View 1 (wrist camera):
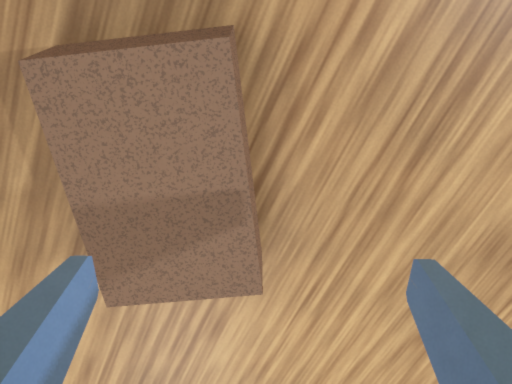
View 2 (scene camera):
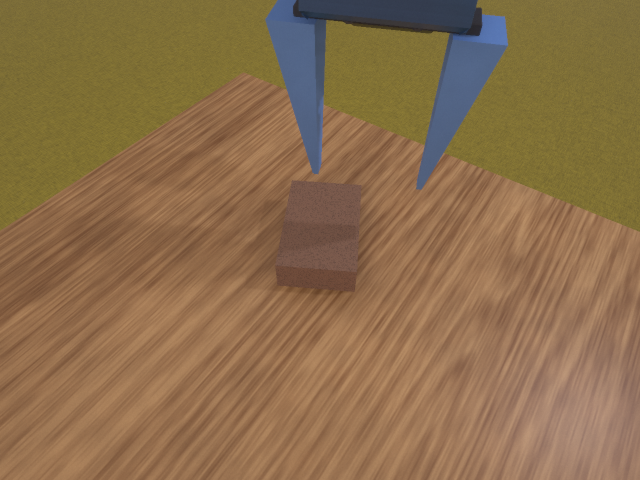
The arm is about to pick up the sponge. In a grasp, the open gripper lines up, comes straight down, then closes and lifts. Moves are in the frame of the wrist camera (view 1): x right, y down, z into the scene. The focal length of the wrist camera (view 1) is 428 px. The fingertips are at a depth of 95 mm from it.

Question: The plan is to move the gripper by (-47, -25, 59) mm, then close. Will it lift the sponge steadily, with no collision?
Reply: No

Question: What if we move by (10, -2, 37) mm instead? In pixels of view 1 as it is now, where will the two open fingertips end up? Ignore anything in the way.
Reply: (171, 245) and (397, 247)
